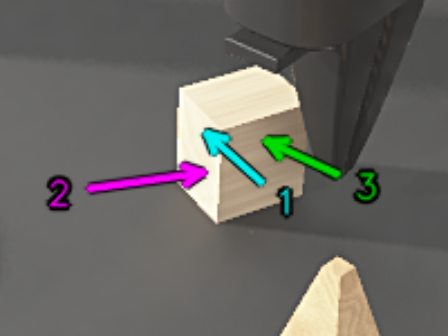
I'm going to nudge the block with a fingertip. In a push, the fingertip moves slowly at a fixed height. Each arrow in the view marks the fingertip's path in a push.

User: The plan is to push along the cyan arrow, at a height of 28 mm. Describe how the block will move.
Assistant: It slides, and turns clockwise by about 35° (seen from above).
